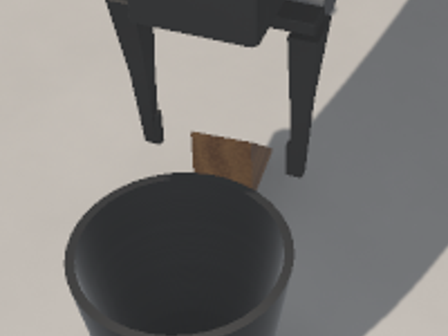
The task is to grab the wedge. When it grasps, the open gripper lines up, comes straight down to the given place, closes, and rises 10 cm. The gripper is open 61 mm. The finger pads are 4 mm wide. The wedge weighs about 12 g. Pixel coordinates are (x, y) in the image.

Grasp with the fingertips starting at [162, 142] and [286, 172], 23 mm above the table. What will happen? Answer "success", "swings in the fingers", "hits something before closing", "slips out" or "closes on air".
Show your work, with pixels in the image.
Way in: clear.
The fingers overlap it by 14 mm from their tips.
Width at the pads: 28 mm
Once gripped, the pads press on it head-on.
Weight: about 12 g
Center of mass: [230, 158], 10 mm horizontally from the middle of where it's gripped
The pads can hold that.
Answer: success
